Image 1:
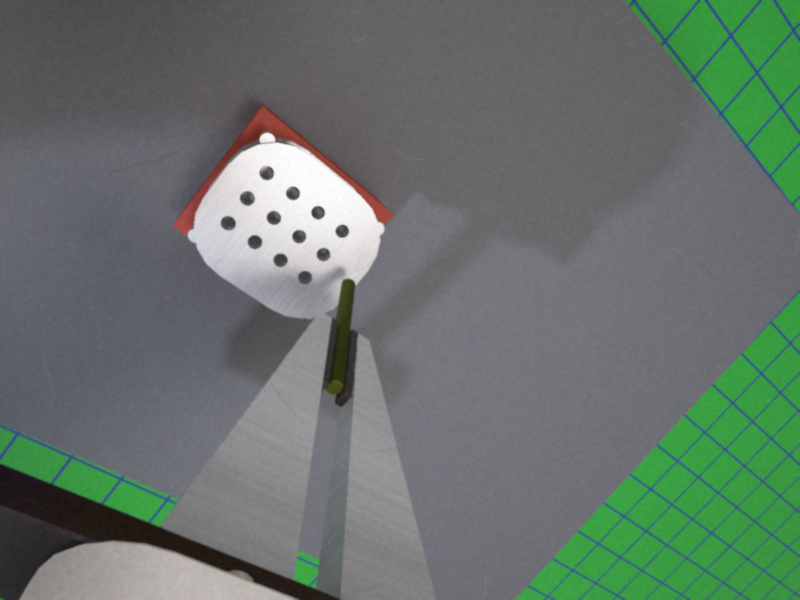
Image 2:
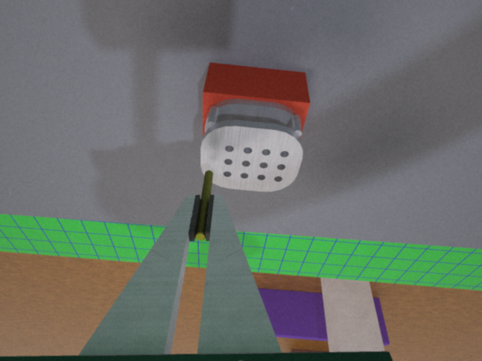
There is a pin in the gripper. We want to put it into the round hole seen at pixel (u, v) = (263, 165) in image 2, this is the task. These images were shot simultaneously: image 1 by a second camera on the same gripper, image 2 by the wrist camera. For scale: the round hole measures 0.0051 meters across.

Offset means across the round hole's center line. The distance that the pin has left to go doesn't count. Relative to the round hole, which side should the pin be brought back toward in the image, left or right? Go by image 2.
Right

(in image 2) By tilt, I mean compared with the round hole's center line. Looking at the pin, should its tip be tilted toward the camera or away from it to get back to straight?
toward

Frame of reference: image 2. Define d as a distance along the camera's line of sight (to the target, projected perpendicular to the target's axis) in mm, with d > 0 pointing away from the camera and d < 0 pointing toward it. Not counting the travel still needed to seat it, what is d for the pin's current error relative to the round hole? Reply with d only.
-1.8

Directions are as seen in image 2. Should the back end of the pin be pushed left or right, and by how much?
Left, 2°

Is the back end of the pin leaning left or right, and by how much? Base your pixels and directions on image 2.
Right, 2°

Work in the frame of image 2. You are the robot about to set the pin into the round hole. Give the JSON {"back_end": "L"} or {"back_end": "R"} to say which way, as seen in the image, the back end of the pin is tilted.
{"back_end": "R"}
